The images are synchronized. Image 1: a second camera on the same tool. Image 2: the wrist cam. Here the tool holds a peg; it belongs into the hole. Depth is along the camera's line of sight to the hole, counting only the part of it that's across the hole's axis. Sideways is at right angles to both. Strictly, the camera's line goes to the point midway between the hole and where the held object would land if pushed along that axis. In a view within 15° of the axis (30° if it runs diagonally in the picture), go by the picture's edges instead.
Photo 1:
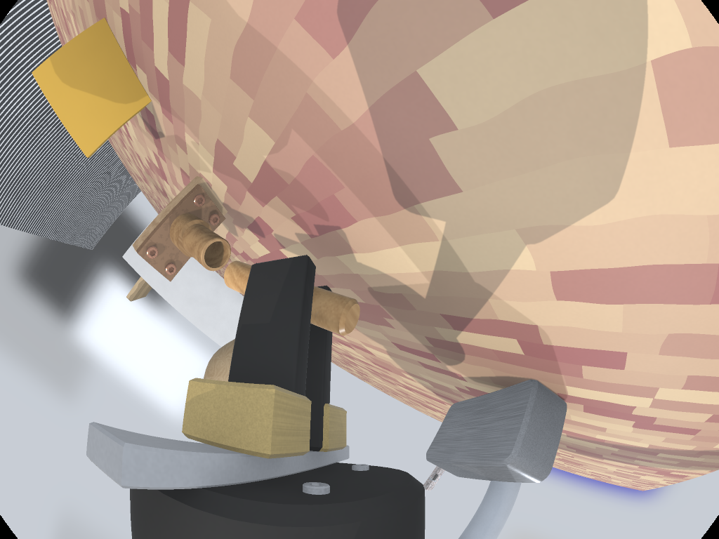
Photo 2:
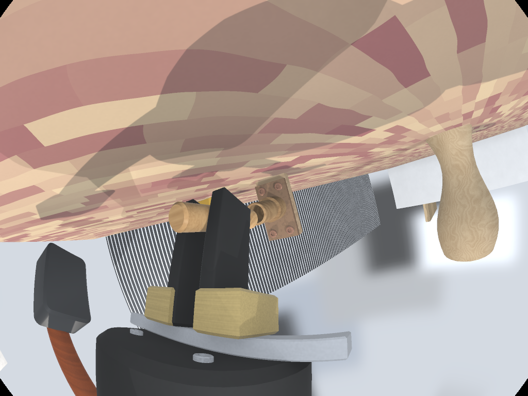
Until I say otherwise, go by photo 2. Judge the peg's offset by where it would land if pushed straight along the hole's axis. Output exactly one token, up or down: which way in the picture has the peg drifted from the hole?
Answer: down
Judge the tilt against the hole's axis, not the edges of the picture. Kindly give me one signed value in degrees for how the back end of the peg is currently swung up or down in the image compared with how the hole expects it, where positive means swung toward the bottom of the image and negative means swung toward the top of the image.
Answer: -10°
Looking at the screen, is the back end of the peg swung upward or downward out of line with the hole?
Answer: upward
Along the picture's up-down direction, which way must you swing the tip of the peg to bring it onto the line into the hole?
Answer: Upward
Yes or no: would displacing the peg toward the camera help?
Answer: No
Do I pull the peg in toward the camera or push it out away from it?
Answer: Push it out away from the camera, 3 mm.
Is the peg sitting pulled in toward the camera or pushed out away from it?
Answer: Pulled in toward the camera, 3 mm.
